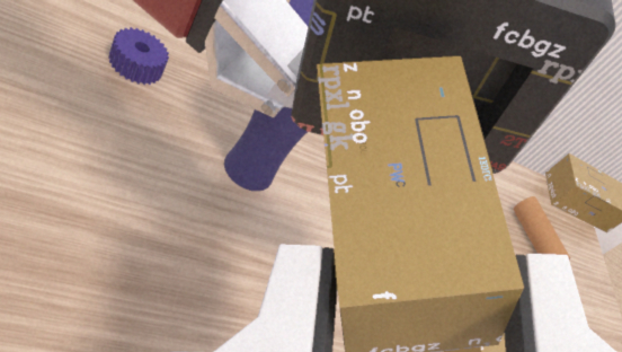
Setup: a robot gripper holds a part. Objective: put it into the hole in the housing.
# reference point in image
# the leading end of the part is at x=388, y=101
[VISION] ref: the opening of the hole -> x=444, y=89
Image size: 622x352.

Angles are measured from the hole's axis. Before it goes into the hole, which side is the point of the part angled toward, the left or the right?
It's angled toward the left.

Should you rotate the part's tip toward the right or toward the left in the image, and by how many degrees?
Toward the right, 10°

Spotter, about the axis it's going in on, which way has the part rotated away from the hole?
Counterclockwise

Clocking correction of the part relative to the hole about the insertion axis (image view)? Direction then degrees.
CW 15 deg

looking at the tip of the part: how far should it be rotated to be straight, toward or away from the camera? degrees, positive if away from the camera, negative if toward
-4°

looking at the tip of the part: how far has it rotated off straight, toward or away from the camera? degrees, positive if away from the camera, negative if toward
+4°

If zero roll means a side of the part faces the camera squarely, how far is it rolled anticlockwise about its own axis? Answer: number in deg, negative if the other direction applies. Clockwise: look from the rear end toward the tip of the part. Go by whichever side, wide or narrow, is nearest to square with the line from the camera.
-8

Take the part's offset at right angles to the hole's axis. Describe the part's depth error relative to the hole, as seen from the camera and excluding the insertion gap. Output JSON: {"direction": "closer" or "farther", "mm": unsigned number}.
{"direction": "closer", "mm": 6.5}

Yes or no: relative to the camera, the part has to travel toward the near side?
No

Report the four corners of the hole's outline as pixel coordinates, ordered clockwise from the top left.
x=393, y=26, x=534, y=68, x=485, y=139, x=362, y=108

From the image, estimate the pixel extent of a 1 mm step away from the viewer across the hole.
2.7

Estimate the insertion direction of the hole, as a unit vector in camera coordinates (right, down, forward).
[0.03, -0.89, 0.45]

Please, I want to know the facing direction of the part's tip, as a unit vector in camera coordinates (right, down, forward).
[-0.14, -0.85, 0.50]

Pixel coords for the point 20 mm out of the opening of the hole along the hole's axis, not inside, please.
x=444, y=149

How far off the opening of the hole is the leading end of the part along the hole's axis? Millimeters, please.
11.0 mm

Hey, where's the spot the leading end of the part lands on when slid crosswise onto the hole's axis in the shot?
x=444, y=121

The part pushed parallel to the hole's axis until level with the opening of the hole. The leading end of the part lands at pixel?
x=390, y=69

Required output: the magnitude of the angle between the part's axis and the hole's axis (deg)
10
